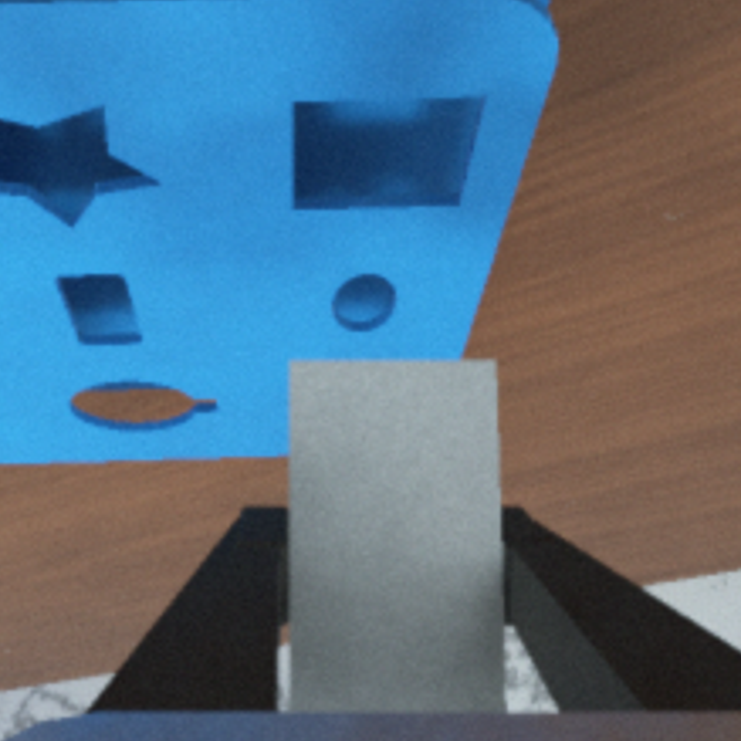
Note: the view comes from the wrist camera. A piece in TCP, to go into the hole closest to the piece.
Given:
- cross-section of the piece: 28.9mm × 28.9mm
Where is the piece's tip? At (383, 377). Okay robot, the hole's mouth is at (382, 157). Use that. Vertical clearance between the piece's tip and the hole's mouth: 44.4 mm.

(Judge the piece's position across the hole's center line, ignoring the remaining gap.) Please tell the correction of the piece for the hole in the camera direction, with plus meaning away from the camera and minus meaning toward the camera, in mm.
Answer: +4.9 mm

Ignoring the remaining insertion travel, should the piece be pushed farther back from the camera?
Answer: Yes.

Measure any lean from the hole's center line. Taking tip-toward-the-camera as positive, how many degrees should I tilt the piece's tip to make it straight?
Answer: -15 degrees

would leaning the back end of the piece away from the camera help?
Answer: no

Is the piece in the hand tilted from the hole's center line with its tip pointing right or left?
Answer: right

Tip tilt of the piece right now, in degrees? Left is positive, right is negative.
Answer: -4°

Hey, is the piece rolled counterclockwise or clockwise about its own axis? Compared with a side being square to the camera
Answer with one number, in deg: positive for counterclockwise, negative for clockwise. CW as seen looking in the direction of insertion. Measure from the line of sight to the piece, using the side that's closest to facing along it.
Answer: -5

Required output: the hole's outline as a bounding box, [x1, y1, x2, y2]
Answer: [293, 96, 486, 210]

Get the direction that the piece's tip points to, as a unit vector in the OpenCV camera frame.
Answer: [0.00, -0.99, 0.17]

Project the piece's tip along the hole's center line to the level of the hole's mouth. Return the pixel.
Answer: (366, 141)
